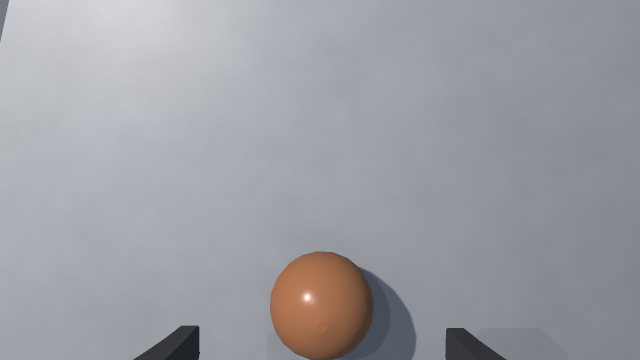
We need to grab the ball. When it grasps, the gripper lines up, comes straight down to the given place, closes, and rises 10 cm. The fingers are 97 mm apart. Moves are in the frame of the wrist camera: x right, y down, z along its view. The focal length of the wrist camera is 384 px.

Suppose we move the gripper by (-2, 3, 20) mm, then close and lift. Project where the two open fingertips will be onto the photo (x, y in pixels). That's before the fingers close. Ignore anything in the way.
(209, 327) and (426, 329)

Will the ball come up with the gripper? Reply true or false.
false

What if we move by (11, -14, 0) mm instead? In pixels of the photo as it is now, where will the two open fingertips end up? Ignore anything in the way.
(227, 305) and (473, 307)

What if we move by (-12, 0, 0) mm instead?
(168, 340) and (414, 343)

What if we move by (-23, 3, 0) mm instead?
(140, 347) and (385, 350)

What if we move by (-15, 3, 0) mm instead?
(162, 349) and (408, 351)

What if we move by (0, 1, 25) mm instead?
(216, 320) and (427, 322)
